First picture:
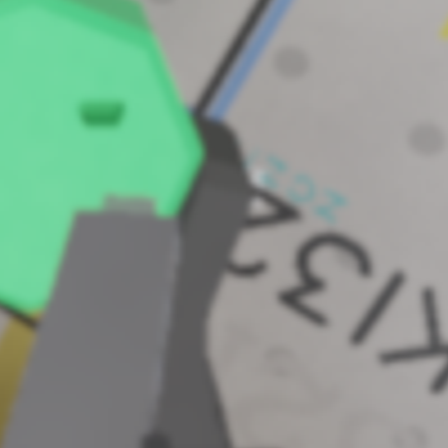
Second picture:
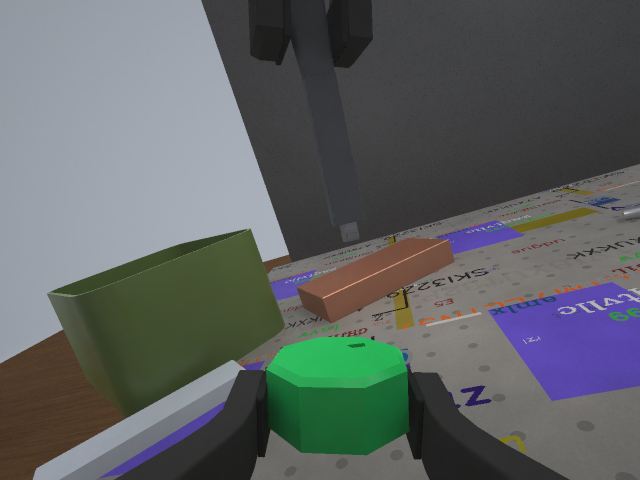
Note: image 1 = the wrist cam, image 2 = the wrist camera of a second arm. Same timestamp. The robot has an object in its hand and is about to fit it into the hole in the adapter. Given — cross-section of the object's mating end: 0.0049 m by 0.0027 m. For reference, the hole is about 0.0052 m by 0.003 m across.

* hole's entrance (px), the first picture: (101, 114)
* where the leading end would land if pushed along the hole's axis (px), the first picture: (102, 103)
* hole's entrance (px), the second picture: (357, 345)
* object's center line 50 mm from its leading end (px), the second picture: (314, 59)
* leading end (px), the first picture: (130, 208)
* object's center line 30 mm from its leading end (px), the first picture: (95, 365)
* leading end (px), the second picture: (352, 240)
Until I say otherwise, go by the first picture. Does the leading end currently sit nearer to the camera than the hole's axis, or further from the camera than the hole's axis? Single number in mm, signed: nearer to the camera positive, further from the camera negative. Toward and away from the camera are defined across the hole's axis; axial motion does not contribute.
1.1
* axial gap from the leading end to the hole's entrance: 29.3 mm
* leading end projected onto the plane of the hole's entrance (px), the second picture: (355, 344)
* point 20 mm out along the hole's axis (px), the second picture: (354, 273)
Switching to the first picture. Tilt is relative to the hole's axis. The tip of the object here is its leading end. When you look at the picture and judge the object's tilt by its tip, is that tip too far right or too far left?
The tip is too far right.
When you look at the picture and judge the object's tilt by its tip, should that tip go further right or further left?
The tip should go further left.
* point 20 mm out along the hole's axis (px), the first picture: (119, 183)
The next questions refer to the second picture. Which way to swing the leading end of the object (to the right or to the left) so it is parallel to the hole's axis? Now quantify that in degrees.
left, 10 deg
